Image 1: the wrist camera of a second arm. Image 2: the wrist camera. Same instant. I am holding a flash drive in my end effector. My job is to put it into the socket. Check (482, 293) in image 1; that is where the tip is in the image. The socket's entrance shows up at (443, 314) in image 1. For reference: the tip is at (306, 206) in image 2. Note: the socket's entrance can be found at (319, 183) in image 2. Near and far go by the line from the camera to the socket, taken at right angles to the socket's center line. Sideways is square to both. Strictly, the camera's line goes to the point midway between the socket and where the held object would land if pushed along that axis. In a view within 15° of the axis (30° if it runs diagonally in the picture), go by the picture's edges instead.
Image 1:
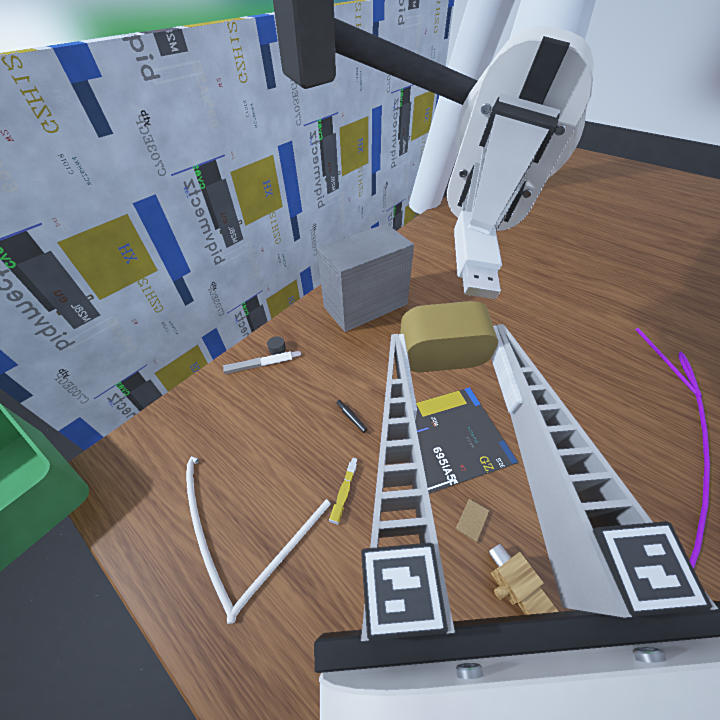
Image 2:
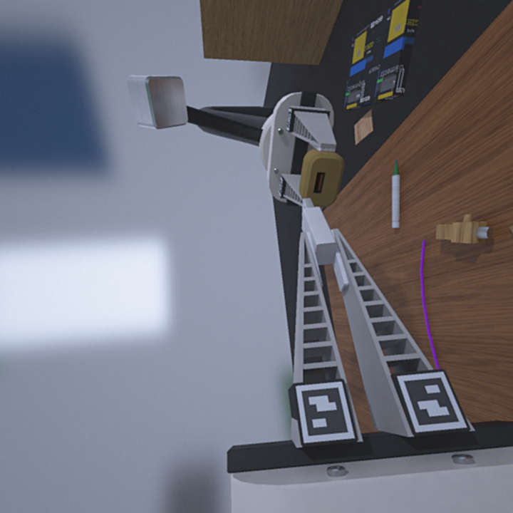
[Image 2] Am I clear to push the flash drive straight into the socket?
Not yet. Tilt the flash drive's rear end 3 deg to the left and 11 deg toward the top of the picture, pivoting on its tip. Roll it 9 deg clockwise, as seen from its rear end. Move the flash drive 7.0 mm to the right and 13.6 mm toward the top of the picture. Then push it straight in.
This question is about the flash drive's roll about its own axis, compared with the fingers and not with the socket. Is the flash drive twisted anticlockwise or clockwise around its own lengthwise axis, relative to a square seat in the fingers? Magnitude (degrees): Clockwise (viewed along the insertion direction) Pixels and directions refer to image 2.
0 deg
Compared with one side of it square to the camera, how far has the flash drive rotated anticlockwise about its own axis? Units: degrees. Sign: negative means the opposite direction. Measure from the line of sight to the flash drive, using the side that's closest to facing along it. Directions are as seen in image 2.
-21
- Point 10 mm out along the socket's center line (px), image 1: (438, 294)
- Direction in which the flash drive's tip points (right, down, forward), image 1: [-0.11, 0.81, -0.58]
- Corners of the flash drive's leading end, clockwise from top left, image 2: (302, 198), (310, 197), (309, 214), (302, 215)
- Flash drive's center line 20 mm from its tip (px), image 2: (313, 225)
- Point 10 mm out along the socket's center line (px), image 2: (323, 187)
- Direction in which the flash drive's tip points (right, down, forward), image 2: [-0.06, -0.67, 0.74]
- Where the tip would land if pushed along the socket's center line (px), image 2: (305, 204)
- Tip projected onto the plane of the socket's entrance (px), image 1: (484, 300)
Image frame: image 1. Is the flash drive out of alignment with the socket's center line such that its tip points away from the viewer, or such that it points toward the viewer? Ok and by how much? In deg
Toward, 7 deg
